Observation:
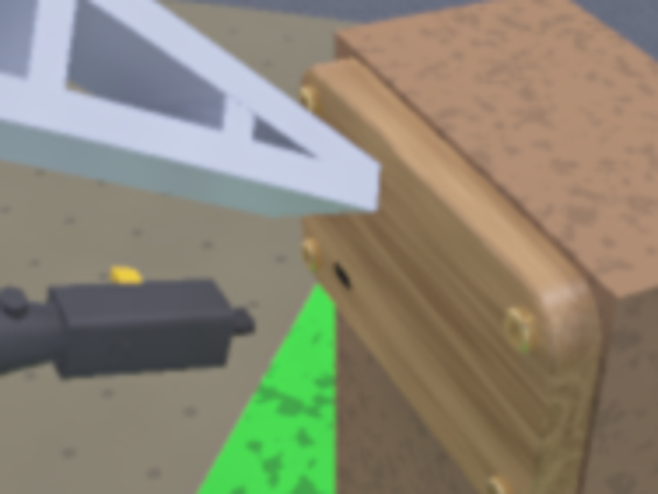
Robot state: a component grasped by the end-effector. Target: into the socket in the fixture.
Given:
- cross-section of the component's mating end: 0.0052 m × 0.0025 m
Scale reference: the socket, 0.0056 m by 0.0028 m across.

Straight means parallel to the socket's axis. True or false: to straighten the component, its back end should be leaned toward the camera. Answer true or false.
false
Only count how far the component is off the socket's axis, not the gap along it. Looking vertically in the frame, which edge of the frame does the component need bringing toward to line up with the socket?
The top edge
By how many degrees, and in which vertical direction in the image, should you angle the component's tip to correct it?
12° up
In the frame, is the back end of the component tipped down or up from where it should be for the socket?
up
